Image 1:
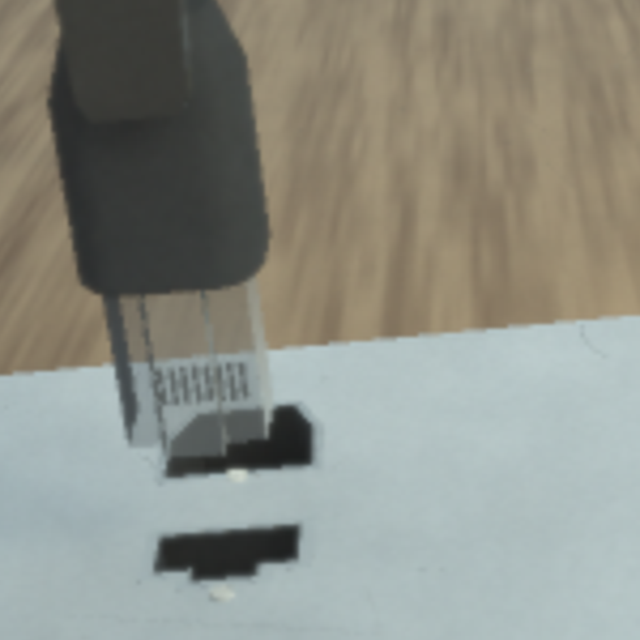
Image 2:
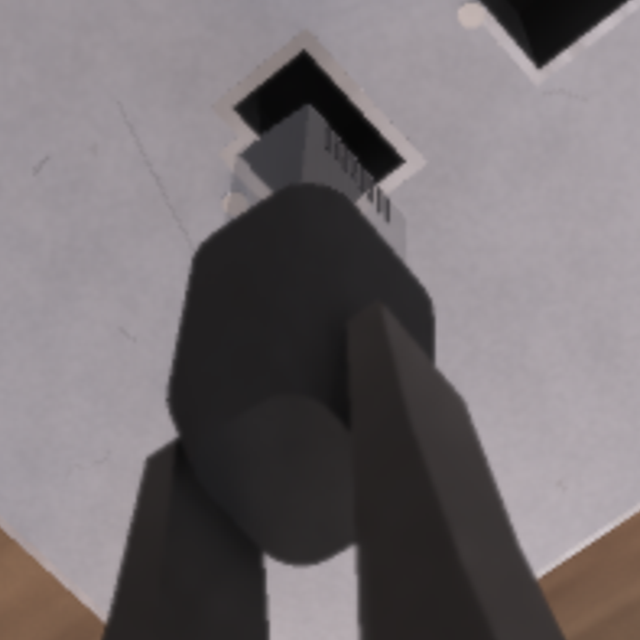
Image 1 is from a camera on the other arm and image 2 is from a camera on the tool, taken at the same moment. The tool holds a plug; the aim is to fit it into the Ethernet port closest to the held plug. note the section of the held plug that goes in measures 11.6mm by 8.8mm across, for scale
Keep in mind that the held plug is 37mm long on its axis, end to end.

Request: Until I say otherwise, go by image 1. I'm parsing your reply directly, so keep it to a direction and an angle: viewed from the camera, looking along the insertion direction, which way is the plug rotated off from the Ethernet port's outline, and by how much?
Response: clockwise 3°

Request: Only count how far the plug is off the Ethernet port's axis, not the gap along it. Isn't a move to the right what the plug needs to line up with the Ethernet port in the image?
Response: Yes

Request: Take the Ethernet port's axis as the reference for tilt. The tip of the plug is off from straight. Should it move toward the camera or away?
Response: toward

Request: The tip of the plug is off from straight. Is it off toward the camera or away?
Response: away

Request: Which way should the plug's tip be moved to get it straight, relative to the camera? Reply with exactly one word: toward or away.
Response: toward
